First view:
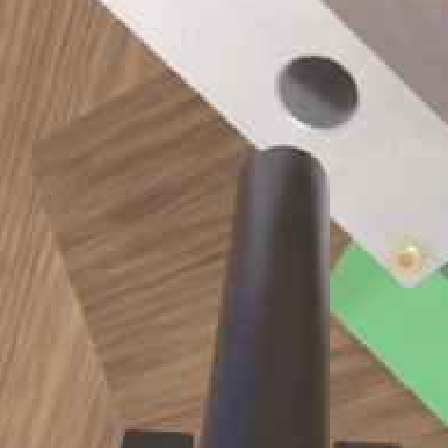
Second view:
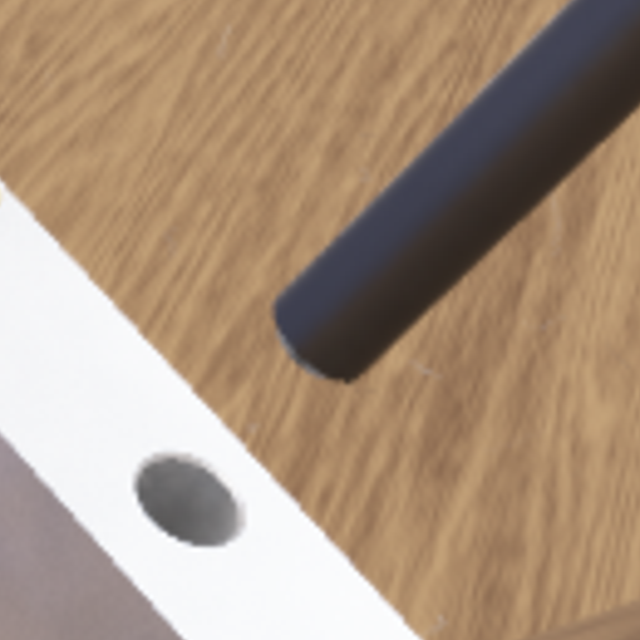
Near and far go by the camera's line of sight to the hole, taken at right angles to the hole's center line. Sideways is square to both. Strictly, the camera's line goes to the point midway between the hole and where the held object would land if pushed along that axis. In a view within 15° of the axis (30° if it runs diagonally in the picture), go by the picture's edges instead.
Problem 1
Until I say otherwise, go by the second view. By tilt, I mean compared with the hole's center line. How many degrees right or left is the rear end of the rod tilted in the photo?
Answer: 11° right.
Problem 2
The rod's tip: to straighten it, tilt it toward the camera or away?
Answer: Away, by 11°.
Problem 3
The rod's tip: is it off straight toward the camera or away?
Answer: Toward, by 11°.
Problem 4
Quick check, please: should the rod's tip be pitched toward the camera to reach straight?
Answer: No
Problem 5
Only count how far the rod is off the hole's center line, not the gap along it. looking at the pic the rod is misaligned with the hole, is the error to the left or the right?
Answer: to the right
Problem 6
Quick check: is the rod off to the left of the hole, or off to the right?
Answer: It's off to the right.
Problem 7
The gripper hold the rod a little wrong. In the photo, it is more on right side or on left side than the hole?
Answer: Right side
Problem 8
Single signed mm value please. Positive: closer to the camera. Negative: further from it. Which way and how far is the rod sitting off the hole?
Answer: -1.5
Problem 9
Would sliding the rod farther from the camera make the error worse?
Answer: Yes
